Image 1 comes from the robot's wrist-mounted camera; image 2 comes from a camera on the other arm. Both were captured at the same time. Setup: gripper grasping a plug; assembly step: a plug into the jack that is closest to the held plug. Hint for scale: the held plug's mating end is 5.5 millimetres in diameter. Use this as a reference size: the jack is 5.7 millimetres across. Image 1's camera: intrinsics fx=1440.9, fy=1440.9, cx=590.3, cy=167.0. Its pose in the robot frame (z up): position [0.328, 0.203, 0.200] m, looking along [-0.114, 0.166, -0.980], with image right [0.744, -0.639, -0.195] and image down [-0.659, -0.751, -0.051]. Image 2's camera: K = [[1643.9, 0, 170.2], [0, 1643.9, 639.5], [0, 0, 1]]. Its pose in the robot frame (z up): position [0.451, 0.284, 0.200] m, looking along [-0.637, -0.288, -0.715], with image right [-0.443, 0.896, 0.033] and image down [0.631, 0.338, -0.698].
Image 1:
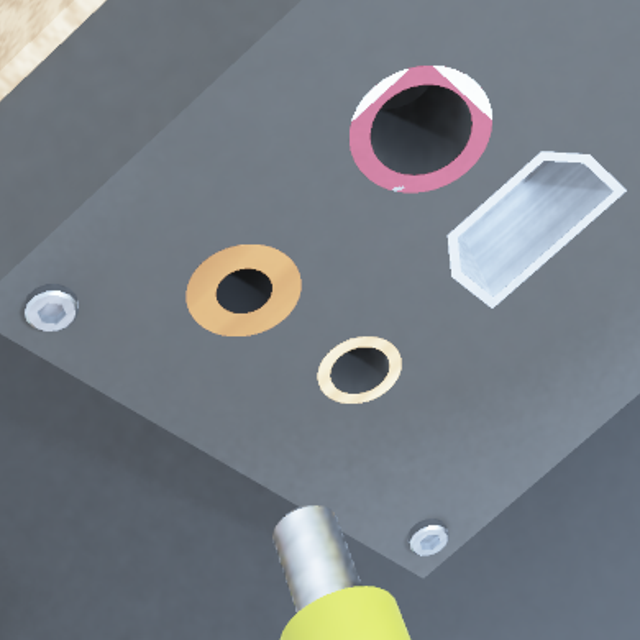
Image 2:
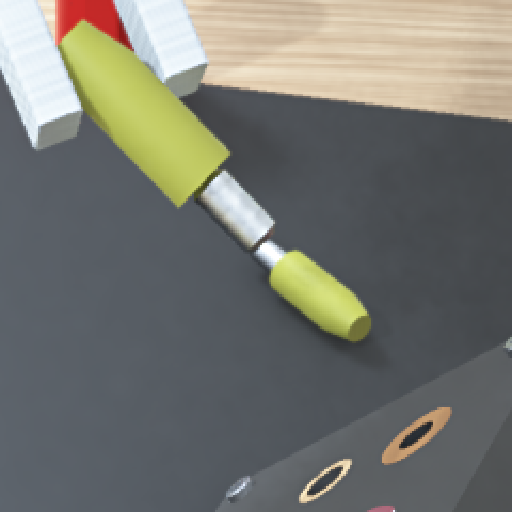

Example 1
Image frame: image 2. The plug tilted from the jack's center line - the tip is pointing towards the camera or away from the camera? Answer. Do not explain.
Towards

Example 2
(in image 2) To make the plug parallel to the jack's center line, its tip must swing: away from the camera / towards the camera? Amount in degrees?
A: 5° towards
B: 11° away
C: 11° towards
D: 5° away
D

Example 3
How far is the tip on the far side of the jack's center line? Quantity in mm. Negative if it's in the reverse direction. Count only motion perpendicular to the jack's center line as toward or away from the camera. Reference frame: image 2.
0.0

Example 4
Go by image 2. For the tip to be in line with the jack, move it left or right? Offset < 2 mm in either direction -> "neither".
neither
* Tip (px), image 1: [302, 521]
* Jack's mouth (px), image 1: [244, 291]
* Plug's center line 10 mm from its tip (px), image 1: [335, 616]
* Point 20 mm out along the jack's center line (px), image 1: [276, 418]
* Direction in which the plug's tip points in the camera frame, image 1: [-0.41, -0.59, 0.70]
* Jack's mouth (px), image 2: [416, 435]
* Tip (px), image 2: [264, 242]
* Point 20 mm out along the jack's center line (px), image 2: [326, 321]
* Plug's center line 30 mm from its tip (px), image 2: [98, 71]
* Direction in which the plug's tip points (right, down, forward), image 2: [0.71, 0.68, 0.17]
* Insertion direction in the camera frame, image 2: [0.63, 0.72, 0.28]
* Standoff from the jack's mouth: 33.3 mm
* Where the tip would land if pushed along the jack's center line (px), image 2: [416, 435]
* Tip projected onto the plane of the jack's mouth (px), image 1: [244, 291]

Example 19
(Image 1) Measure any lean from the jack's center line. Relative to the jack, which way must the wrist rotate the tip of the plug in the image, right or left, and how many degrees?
Right, 4 degrees

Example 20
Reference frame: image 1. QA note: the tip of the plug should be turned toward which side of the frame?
Right
